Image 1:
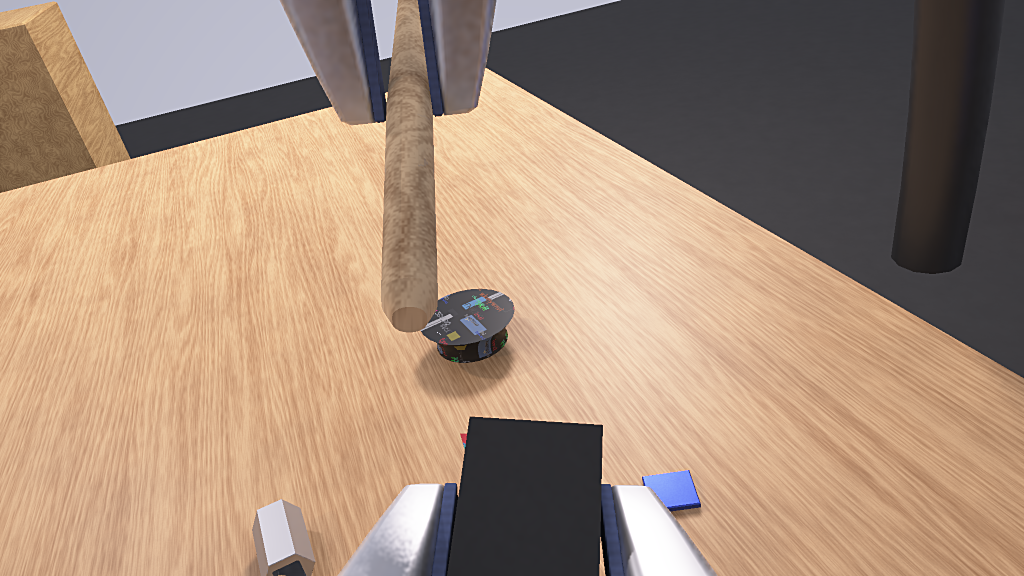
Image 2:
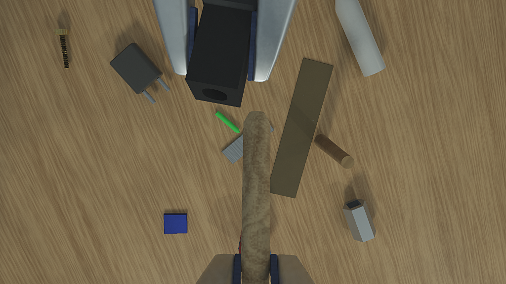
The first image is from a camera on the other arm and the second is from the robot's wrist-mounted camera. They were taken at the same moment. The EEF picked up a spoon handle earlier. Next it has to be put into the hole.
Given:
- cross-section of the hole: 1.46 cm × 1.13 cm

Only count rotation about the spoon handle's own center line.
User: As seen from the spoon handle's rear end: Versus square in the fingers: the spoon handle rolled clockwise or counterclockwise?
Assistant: counterclockwise
